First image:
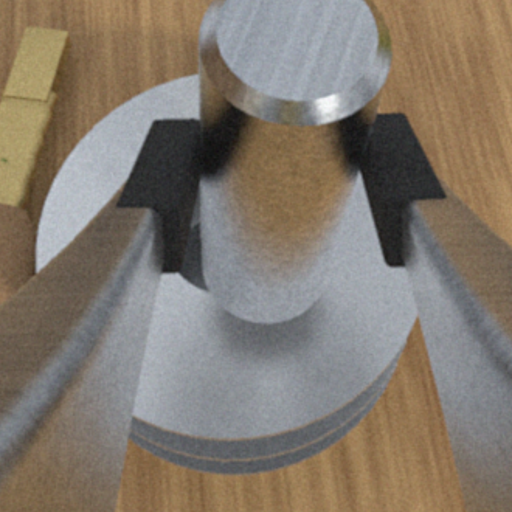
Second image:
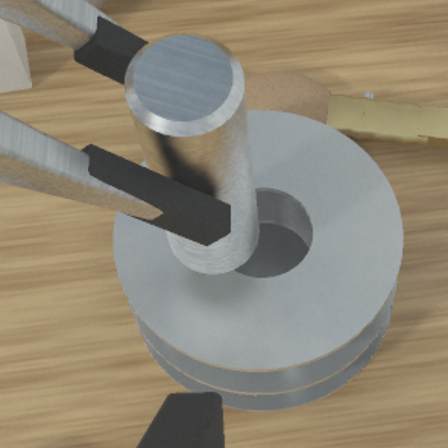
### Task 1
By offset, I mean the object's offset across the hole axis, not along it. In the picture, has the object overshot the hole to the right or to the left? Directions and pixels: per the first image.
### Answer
It has overshot to the right.
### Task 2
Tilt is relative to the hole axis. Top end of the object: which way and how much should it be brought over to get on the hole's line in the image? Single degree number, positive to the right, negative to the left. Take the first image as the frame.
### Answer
-3°
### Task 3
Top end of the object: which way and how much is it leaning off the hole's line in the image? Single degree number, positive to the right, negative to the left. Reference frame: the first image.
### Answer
3°
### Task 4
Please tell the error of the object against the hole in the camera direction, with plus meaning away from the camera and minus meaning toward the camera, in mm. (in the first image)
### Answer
-11.9 mm
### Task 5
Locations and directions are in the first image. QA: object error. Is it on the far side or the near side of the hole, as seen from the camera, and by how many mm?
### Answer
Near side, 11.9 mm
